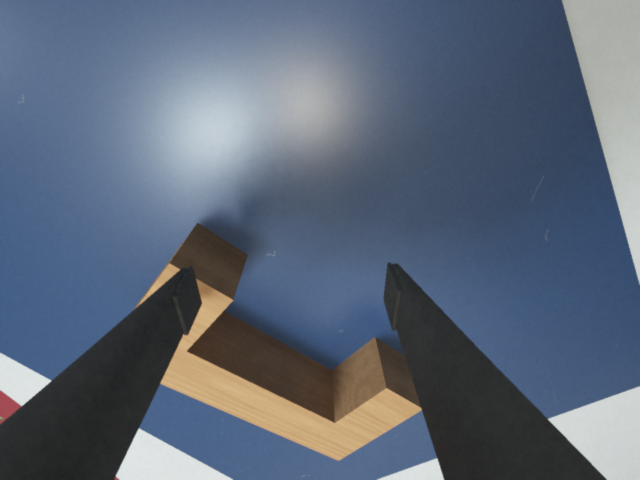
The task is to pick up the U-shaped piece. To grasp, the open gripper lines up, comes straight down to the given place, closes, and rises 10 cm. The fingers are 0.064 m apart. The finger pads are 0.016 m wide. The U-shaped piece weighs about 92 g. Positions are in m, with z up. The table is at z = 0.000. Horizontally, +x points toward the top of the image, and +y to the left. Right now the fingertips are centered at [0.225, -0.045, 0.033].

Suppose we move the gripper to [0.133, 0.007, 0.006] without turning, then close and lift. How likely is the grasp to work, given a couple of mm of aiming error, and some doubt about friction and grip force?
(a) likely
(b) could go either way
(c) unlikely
c
